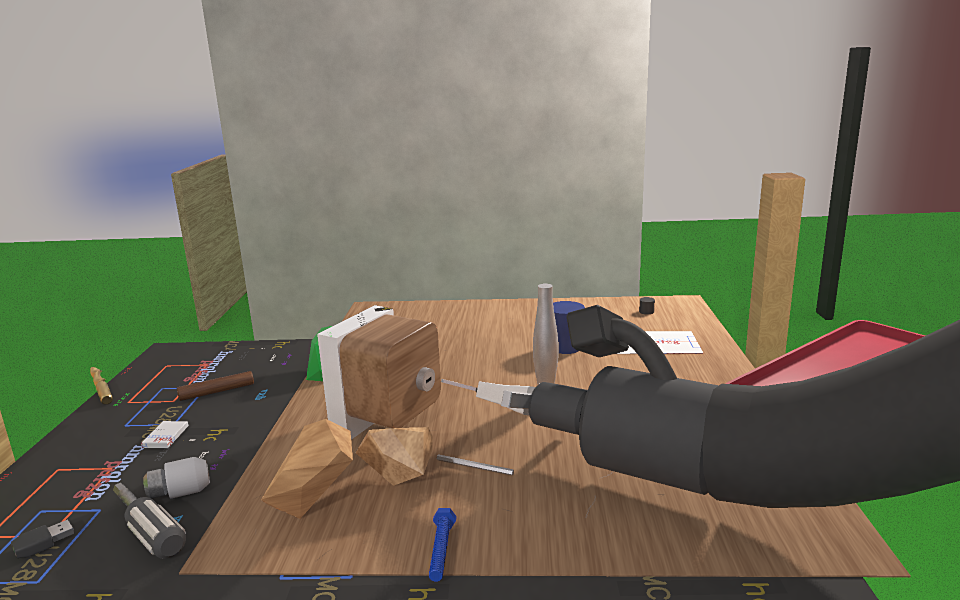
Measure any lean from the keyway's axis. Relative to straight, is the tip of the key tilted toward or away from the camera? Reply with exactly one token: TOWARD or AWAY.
TOWARD
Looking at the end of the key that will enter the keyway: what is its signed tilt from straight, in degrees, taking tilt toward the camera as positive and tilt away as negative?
5°
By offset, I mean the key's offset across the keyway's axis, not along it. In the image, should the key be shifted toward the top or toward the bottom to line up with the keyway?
Toward the bottom
